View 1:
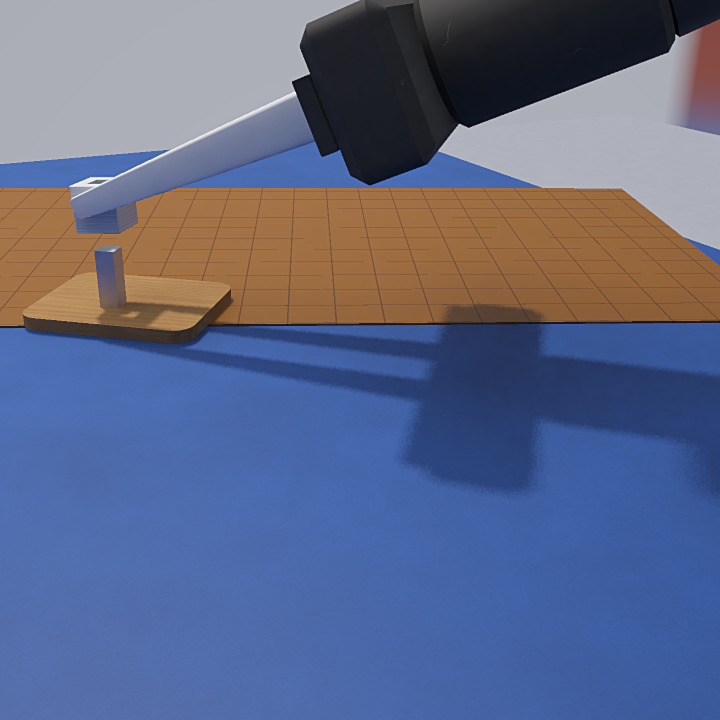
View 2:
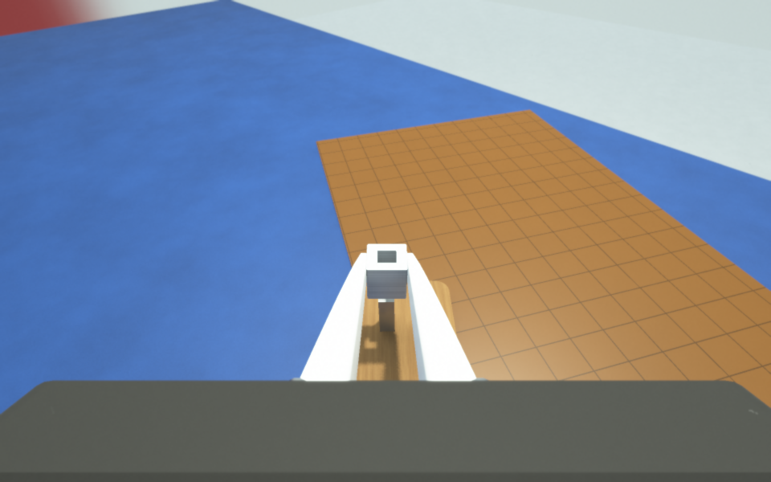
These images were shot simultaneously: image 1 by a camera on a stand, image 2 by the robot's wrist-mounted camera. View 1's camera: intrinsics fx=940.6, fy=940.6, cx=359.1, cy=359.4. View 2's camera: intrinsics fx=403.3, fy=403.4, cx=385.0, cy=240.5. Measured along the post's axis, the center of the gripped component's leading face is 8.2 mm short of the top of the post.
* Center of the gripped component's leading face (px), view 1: (108, 228)
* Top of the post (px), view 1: (108, 248)
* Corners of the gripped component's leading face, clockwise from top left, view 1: (75, 233), (97, 222), (139, 222), (119, 234)
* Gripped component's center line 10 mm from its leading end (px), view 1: (104, 202)
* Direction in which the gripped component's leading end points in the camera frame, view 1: [0.04, 0.93, 0.37]
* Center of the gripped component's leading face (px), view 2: (386, 285)
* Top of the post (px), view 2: (386, 295)
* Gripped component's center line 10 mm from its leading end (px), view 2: (386, 270)
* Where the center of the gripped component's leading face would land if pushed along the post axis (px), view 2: (387, 296)
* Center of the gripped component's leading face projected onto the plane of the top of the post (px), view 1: (110, 248)
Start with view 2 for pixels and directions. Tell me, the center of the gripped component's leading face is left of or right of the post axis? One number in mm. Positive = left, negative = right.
-0.5
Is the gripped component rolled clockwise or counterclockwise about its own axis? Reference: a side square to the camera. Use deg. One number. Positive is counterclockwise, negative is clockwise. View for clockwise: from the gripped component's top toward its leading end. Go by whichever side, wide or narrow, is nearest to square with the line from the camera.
0
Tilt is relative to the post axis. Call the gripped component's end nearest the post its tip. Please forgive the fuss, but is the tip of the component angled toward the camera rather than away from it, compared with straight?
Yes
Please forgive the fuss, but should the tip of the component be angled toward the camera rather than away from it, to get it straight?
No
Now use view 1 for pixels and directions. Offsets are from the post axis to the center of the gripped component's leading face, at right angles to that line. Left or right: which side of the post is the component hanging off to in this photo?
right
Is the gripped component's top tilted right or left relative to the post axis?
Left
